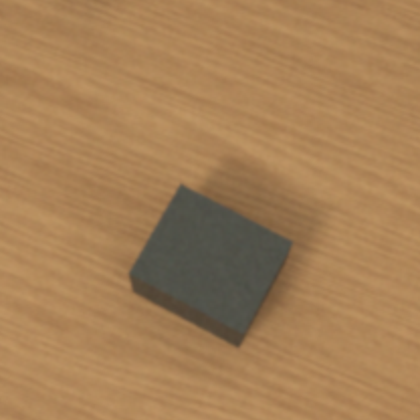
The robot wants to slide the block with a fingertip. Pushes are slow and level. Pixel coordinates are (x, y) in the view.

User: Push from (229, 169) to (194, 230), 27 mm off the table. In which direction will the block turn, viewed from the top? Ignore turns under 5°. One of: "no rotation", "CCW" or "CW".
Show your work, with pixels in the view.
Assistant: In the view, it goes mostly down.
The center of mass is at (210, 267). Projected to the push's height, it's at (211, 260).
The push's line passes left of the center of mass.
Pushing down, left of the center of mass, turns it counterclockwise.
Answer: CCW
